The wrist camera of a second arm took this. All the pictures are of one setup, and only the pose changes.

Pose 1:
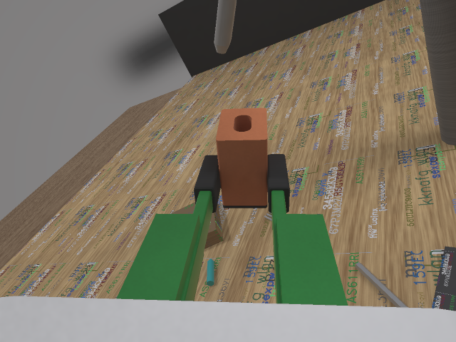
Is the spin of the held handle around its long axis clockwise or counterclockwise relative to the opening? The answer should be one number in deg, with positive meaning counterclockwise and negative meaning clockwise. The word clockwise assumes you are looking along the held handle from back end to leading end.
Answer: -1
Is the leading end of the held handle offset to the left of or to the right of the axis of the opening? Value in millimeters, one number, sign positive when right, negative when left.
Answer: -7.0
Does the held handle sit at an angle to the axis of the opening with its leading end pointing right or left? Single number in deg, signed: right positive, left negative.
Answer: -12
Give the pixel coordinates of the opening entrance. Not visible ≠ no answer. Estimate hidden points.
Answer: (242, 123)
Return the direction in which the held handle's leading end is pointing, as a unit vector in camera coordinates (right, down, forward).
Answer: [-0.13, 0.77, 0.62]

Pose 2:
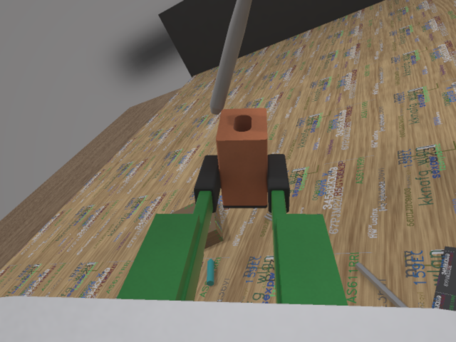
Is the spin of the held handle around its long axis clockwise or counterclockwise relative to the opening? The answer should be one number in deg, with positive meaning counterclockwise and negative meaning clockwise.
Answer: 0
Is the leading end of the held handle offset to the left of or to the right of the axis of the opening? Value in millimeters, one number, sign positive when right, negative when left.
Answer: -11.8
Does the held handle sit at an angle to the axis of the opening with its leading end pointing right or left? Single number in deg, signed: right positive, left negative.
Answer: -19
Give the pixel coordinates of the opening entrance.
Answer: (242, 123)
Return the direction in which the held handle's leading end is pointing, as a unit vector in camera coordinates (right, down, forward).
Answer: [-0.26, 0.81, 0.52]

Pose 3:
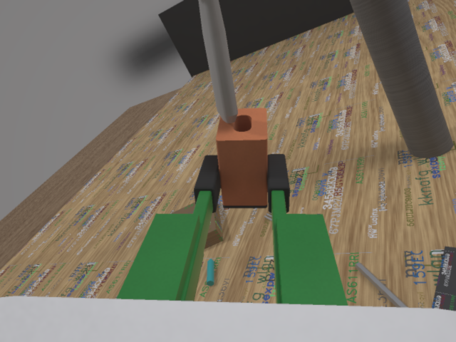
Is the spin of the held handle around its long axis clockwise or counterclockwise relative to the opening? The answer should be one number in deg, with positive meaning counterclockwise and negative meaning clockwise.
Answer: +27
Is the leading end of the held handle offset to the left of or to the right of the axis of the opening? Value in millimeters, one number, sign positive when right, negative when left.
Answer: -6.0
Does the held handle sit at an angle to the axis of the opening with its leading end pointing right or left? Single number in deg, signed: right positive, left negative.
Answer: +5
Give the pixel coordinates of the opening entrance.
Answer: (242, 123)
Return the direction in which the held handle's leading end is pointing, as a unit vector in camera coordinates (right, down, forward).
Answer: [0.16, 0.87, 0.46]

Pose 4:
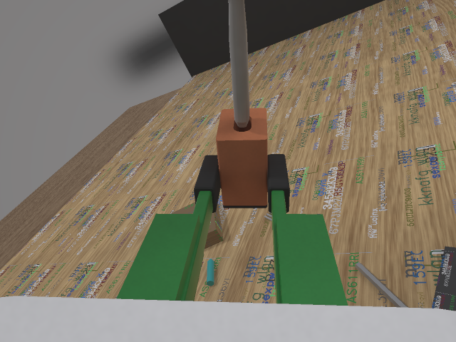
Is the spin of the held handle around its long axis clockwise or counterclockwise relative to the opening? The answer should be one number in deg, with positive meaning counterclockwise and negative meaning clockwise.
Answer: 0
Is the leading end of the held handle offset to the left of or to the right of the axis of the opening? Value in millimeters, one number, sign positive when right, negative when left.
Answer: 0.0
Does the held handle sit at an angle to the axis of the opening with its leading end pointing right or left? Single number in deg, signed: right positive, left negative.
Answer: 0
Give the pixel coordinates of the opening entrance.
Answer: (242, 123)
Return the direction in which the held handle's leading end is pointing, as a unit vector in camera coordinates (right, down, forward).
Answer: [0.07, 0.80, 0.59]

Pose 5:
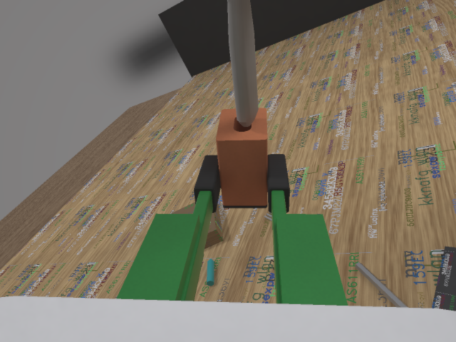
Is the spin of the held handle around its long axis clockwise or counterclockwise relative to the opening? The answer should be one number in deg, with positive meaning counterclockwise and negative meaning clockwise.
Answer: -22
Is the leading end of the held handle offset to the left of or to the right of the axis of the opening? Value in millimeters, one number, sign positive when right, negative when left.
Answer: +2.6
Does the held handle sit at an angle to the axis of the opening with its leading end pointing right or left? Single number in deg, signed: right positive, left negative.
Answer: +2
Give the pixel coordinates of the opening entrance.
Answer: (242, 123)
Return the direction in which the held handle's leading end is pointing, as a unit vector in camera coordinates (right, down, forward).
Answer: [0.11, 0.77, 0.63]

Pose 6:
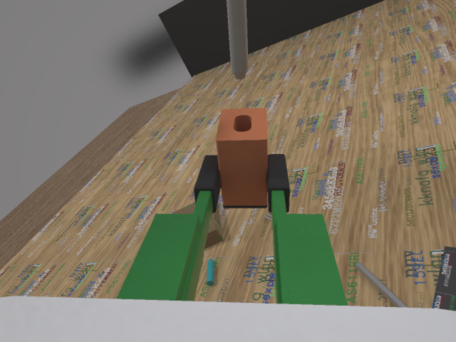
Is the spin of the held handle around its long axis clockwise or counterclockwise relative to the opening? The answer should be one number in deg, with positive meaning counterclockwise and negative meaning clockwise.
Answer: 0
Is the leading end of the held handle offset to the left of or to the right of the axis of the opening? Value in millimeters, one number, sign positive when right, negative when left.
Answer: 0.0
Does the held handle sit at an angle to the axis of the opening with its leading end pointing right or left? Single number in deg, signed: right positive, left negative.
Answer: 0
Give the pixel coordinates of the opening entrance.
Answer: (242, 123)
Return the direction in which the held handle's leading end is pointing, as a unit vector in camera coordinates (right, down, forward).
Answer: [0.07, 0.80, 0.59]

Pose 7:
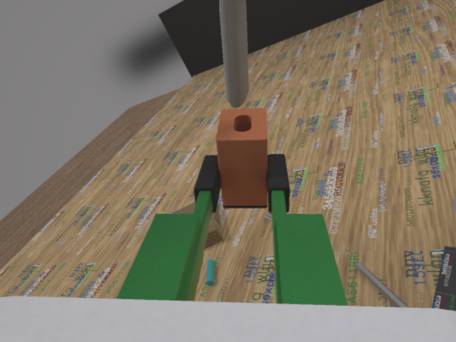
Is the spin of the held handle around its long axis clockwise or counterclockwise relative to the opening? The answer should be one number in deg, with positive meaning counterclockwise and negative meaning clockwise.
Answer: -19
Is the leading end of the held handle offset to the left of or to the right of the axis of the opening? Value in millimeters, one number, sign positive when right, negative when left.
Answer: -1.4
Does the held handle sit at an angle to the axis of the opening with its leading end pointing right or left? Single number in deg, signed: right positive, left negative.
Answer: 0
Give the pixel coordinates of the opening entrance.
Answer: (242, 123)
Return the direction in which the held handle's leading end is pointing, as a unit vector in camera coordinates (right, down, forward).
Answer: [0.07, 0.80, 0.59]
